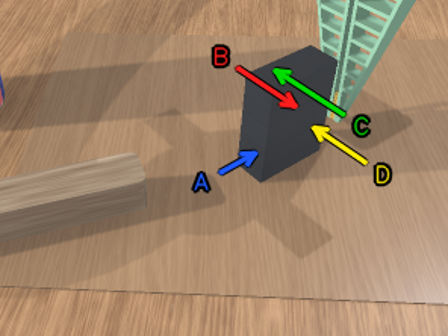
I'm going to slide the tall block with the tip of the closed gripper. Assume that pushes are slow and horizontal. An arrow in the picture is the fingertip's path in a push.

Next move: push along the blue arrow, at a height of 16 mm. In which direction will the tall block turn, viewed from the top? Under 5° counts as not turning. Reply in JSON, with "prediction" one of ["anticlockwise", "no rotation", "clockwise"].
{"prediction": "no rotation"}
